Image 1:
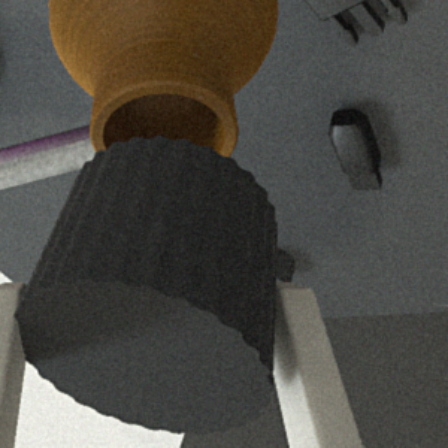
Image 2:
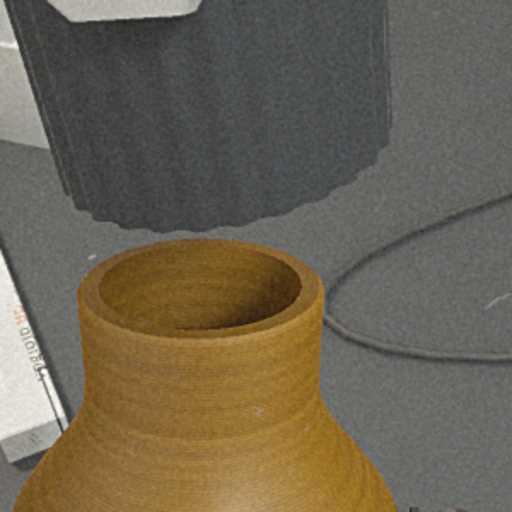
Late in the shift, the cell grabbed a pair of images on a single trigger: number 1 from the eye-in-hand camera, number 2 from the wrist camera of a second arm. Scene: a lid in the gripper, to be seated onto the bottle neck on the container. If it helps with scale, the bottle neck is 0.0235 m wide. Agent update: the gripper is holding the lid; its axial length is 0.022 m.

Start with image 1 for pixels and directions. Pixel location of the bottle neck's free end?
[163, 138]
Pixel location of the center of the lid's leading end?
[171, 216]
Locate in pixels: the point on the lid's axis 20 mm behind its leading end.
[140, 346]
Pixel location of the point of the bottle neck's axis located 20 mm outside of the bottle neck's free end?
[164, 250]
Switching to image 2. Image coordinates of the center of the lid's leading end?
[223, 143]
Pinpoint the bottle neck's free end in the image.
[200, 283]
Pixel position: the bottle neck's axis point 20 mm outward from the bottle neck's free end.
[196, 62]
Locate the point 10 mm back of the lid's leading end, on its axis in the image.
[202, 27]
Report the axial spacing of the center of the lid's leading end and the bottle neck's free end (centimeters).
1.32 cm
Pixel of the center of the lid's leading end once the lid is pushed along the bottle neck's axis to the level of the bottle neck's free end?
[223, 281]
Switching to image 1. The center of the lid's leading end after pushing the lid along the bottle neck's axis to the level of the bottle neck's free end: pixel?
[169, 147]
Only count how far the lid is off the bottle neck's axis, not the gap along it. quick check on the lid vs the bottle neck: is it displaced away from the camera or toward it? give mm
away from the camera, 2.0 mm
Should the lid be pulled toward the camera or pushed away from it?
pulled
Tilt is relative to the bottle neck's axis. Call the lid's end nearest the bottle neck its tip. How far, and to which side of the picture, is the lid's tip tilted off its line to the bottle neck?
11° to the right
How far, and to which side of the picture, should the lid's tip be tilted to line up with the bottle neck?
11° to the left
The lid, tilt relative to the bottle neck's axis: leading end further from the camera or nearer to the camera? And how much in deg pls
further, 7°
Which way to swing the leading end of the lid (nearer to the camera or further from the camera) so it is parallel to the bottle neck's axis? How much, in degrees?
nearer, 7°
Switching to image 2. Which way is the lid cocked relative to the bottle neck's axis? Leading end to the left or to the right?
right
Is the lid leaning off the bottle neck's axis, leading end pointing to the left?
no
